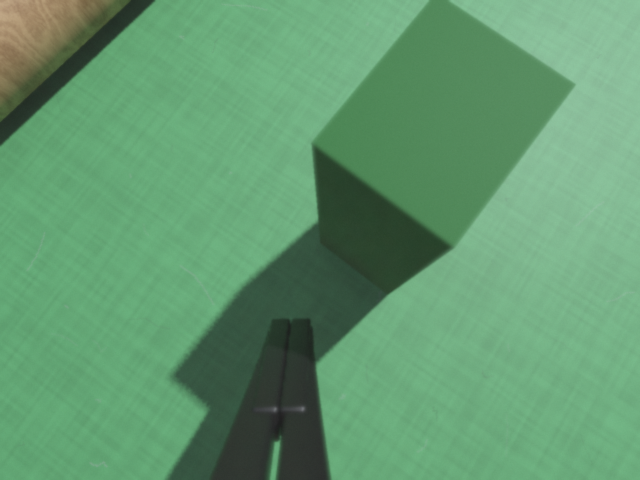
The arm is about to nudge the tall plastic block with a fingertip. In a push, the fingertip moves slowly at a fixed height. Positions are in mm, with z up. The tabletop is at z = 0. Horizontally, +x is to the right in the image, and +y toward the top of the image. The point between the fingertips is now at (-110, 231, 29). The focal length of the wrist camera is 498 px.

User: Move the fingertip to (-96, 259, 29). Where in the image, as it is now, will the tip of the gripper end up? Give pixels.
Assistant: (343, 230)

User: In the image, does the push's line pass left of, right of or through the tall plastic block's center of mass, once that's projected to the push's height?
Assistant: Left of it

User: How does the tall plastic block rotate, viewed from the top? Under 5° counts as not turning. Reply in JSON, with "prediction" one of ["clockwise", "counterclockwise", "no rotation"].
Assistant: {"prediction": "clockwise"}
